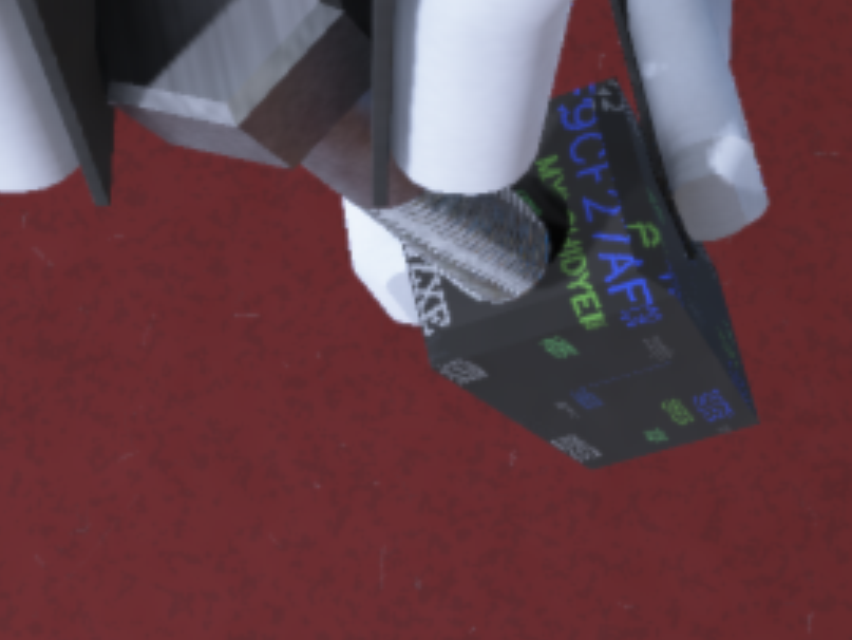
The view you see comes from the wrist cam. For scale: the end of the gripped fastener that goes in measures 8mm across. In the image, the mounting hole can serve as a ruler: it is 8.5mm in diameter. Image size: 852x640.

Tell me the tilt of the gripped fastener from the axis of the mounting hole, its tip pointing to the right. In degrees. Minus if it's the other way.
1.3

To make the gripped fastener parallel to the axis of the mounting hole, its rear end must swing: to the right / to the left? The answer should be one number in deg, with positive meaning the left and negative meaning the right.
-1.3

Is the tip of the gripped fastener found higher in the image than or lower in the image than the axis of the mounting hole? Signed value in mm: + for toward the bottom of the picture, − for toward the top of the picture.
4

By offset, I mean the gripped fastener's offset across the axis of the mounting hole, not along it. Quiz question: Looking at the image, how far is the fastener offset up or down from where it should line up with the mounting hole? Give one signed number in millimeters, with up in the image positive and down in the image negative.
-4 mm

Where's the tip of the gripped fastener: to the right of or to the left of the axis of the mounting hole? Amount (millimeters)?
0 mm
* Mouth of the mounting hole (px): x=518, y=225
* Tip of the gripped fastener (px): x=501, y=254
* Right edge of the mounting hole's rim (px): x=570, y=221
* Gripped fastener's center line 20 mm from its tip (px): x=420, y=181
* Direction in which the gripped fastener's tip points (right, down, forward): [0.32, 0.15, 0.93]
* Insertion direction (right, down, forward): [0.30, 0.16, 0.94]
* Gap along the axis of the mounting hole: 6 mm
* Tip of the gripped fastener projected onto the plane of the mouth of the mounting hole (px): x=519, y=272
